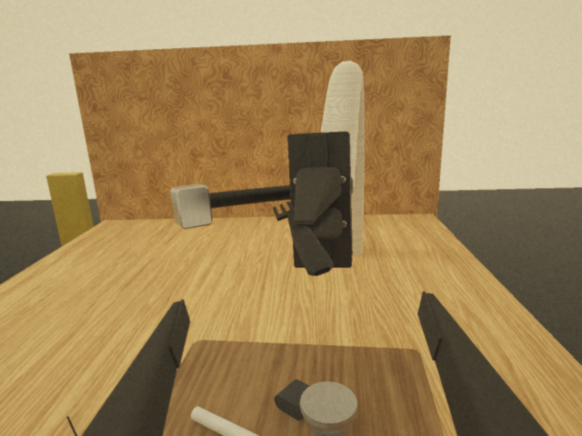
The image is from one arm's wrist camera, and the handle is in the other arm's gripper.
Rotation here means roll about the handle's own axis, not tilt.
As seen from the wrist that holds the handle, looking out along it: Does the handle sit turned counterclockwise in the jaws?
no

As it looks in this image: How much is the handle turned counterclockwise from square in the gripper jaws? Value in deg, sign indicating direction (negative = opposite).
17

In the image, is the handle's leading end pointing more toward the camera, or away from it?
toward

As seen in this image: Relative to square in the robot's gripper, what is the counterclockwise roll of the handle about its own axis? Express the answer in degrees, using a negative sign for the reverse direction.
17

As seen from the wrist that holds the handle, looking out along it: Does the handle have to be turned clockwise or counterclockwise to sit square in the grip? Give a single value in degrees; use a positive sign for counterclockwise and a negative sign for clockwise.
17
